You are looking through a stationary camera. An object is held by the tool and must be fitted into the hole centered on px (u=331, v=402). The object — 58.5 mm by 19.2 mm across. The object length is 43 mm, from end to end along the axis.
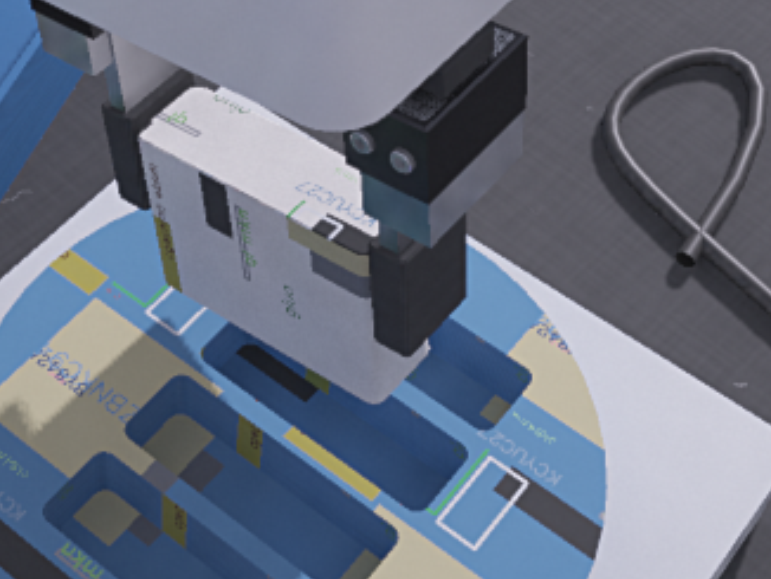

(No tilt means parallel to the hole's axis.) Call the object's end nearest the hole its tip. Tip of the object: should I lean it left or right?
Left.

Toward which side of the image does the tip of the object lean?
Right

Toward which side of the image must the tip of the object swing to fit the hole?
Left

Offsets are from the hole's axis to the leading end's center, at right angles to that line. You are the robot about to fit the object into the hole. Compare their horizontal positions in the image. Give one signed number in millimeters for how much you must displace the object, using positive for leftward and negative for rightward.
-10.6 mm

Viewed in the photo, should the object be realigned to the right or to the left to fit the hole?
Right

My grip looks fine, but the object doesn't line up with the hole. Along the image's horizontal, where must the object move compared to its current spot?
To the right of it.

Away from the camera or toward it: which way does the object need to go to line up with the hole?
toward

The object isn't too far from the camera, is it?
Yes, it is.

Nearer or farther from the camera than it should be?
farther

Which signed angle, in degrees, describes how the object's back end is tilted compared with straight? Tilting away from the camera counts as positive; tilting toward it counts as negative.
+6°

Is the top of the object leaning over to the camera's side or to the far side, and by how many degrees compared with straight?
To the far side, 6 degrees.

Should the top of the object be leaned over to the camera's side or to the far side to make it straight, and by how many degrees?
To the camera's side, 6 degrees.
